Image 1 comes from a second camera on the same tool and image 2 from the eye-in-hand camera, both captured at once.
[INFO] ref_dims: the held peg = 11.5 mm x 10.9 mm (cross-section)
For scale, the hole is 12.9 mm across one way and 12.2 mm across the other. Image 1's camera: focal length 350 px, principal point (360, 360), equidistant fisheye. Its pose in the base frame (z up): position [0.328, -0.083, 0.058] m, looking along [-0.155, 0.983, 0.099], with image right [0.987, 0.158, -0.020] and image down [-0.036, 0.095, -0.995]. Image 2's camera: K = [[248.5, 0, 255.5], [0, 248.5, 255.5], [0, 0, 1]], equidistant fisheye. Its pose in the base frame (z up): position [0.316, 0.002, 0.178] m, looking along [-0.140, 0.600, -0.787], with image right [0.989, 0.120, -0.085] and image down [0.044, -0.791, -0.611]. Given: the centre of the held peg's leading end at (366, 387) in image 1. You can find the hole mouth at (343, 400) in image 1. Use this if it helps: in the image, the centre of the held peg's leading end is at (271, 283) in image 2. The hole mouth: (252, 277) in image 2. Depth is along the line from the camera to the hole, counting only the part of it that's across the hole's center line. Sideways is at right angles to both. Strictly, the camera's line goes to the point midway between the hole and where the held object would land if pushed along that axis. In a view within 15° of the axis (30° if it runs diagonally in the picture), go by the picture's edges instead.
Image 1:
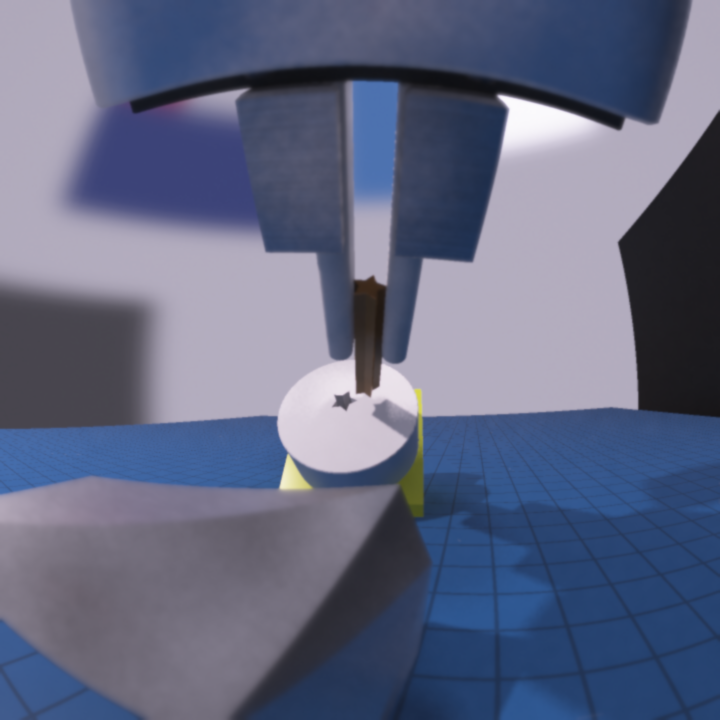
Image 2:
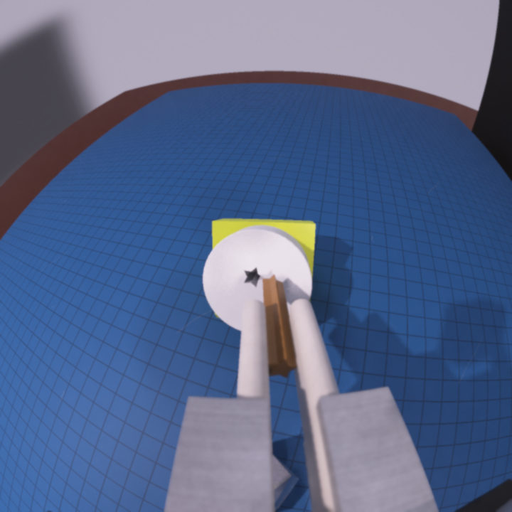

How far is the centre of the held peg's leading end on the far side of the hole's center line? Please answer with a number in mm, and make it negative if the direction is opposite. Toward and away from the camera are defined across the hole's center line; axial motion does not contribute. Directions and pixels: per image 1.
-3
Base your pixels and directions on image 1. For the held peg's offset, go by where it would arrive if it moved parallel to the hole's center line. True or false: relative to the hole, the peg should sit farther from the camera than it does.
True
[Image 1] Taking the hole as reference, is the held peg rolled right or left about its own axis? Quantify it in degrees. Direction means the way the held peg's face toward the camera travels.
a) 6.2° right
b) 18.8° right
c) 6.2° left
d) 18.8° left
a
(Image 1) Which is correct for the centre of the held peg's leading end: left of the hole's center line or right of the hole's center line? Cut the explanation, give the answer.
right
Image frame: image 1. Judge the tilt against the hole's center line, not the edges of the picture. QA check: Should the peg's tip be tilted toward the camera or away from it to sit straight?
The tip should be tilted 12.7° toward the camera.
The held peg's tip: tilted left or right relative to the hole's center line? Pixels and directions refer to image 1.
left
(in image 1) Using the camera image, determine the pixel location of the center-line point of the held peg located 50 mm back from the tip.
(368, 311)
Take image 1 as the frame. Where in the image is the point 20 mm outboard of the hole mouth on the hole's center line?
(336, 371)
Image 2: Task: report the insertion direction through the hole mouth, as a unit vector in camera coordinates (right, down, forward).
[0.15, -0.21, 0.97]
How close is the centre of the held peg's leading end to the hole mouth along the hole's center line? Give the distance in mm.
9 mm
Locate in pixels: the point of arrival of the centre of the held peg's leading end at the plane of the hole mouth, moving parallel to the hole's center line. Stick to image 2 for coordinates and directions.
(273, 278)
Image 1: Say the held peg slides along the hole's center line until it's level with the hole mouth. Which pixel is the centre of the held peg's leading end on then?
(368, 400)
